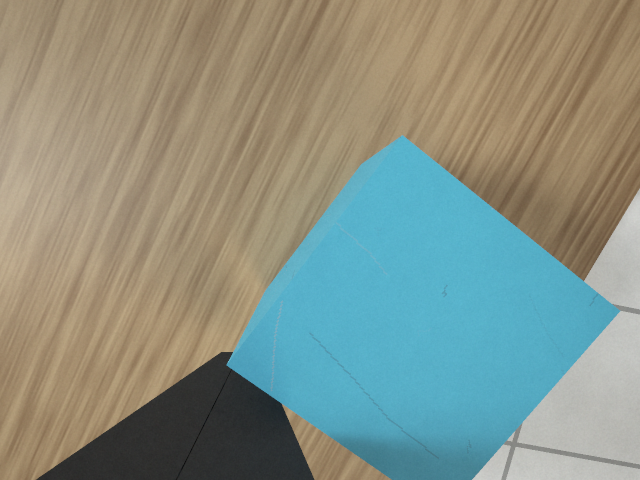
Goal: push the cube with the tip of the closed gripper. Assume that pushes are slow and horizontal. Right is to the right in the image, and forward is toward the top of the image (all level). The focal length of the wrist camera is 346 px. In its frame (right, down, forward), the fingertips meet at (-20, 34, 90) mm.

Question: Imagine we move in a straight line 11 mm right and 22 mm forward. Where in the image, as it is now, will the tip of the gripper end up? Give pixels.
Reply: (283, 286)

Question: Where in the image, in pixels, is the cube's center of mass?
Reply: (392, 297)

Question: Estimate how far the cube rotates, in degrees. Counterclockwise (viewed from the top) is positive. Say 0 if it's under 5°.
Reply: -25

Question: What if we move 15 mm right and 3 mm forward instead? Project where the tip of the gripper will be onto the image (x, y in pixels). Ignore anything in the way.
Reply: (299, 355)
